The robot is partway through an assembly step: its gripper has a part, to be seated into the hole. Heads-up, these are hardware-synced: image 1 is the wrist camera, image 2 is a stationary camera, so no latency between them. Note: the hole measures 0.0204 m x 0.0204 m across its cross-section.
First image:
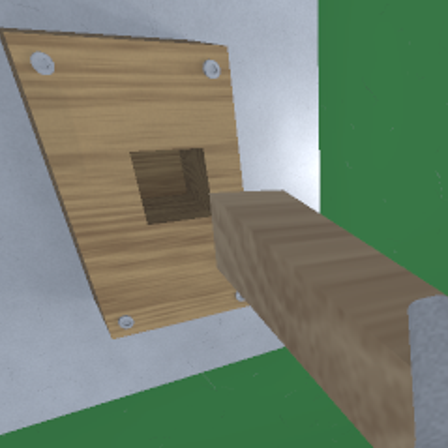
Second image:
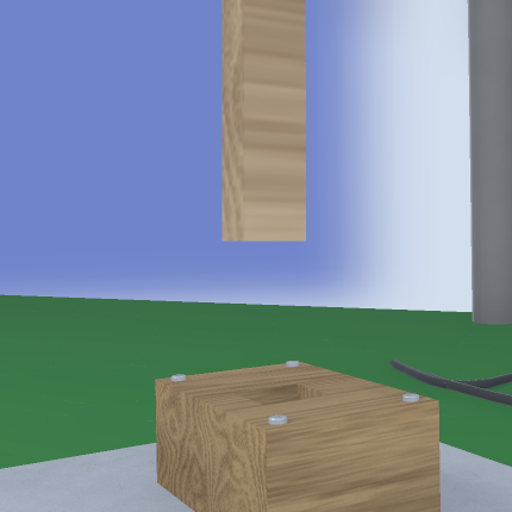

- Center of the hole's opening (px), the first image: (175, 186)
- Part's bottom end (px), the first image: (249, 229)
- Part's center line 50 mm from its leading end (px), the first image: (359, 324)
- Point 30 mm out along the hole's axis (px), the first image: (209, 216)
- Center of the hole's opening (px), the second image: (281, 393)
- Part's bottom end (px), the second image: (263, 241)
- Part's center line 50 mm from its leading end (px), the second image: (263, 64)
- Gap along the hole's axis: 43.8 mm
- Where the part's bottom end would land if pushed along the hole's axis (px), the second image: (265, 396)
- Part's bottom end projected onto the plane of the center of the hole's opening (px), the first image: (192, 184)
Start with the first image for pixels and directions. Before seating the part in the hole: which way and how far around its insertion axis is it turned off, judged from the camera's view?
clockwise 3°
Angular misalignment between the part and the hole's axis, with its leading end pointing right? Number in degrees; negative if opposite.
1
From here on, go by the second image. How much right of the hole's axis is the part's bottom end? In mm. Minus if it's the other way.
-4.5
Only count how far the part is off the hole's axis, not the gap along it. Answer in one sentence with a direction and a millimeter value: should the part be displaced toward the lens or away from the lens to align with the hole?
It should be displaced 2.5 mm away from the lens.
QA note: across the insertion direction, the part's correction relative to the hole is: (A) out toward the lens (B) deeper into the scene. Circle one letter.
B
